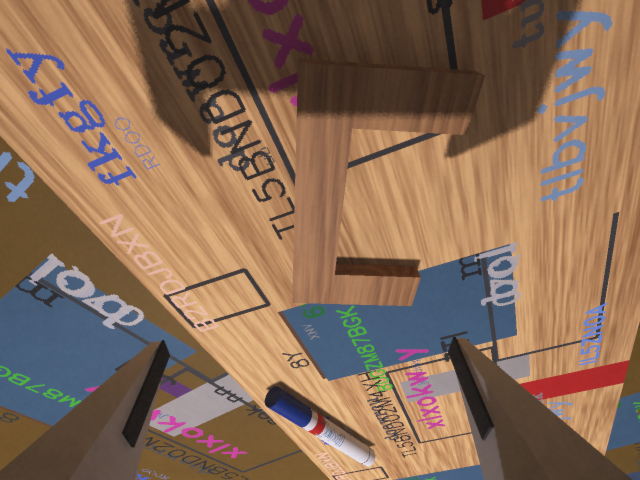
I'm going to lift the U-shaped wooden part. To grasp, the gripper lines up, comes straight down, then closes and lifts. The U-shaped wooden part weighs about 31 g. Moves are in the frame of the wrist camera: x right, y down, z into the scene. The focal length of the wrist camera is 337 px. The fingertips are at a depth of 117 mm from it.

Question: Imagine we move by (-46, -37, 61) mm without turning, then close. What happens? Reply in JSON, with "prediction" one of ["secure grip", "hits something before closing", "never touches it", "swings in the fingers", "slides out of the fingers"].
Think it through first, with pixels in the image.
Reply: Open fingertips: (133, 239) and (319, 238)
Their height above the table: 4 mm
Way in: a finger hits the U-shaped wooden part at (321, 251).
Answer: {"prediction": "hits something before closing"}

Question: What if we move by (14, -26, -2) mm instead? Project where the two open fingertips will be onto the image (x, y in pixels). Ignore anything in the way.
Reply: (206, 271) and (494, 270)

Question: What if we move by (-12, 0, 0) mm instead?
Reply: (133, 347) and (417, 344)

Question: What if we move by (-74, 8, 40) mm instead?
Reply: (46, 337) and (260, 334)

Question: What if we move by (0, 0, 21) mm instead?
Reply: (190, 331) and (430, 328)

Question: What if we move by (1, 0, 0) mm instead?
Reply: (169, 347) and (452, 344)

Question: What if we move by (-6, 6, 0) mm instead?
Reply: (149, 363) and (432, 360)

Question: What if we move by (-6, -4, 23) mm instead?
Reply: (177, 320) and (414, 318)

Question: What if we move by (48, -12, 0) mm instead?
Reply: (307, 312) and (586, 309)
